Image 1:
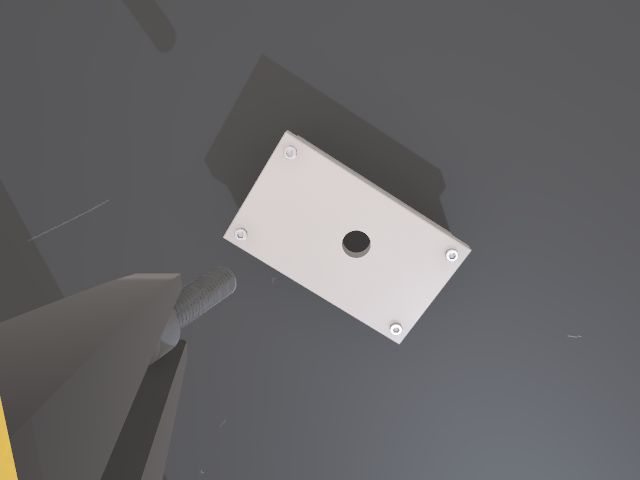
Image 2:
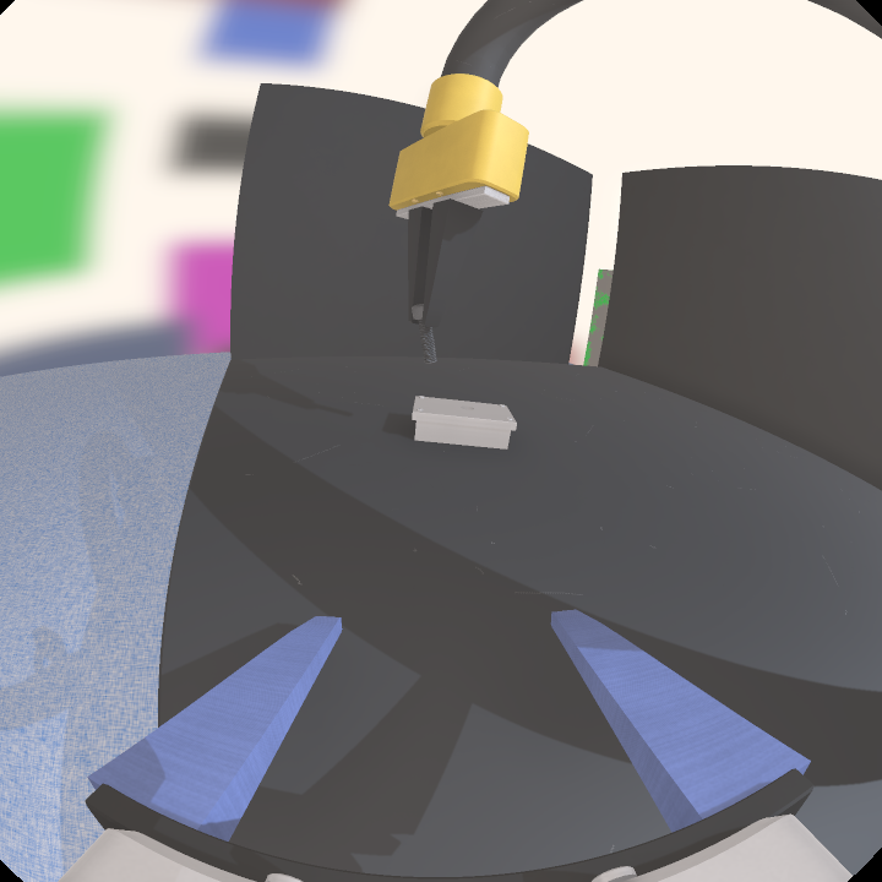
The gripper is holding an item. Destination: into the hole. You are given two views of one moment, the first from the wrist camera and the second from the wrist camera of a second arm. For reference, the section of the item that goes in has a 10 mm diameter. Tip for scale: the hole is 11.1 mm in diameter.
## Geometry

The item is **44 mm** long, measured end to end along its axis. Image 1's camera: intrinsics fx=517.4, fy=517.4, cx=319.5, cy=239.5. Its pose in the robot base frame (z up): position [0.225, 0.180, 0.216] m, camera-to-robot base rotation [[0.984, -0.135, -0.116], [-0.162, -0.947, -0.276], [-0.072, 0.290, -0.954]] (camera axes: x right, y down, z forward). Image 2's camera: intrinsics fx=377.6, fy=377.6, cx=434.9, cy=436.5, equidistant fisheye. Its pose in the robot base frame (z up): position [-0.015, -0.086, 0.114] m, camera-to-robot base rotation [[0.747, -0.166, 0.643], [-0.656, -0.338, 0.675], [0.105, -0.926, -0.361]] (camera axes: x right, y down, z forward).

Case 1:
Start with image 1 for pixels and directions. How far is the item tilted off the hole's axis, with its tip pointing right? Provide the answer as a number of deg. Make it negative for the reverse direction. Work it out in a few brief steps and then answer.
Tip at x=223, y=280
20 mm back along its center line: x=187, y=303
If it were straight, that would be at x=206, y=306
The difference has a component of 18.9 px left
At about 3.56 px/mm, that's 18.9 / 3.56 = 5.3 mm
Its rear end leans asin(5.3 / 20) = 15° that way, so its tip points right
Answer: 15

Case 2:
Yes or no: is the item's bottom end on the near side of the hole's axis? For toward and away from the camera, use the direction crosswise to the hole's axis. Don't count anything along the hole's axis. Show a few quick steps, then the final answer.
Image 1: tip at x=223, y=280, hole at x=356, y=244
Image 2: tip at x=430, y=361, hole at x=467, y=407
Let g be the gap along the axis, d the offset away from image 1's camera, and s the offset to the right in image 1
s ≈ -39.5 mm
In image 1 it looks 12.3 mm out along the axis: 0.3 g + 0.9 d + 0.31 s = 12.3
In image 2 it looks 31.4 mm out along the axis: 0.96 g - 0.26 d + 0.09 s = 31.4
Solving: g = 40.2 mm, d = 13.9 mm
Answer: No
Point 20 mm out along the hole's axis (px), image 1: x=356, y=261
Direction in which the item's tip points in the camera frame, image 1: [0.34, -0.25, 0.91]
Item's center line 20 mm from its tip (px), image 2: x=426, y=336
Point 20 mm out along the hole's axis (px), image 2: x=470, y=385
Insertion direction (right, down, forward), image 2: [-0.11, 0.93, 0.36]
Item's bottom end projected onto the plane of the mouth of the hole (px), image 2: x=425, y=411
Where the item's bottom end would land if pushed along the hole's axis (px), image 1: x=249, y=243
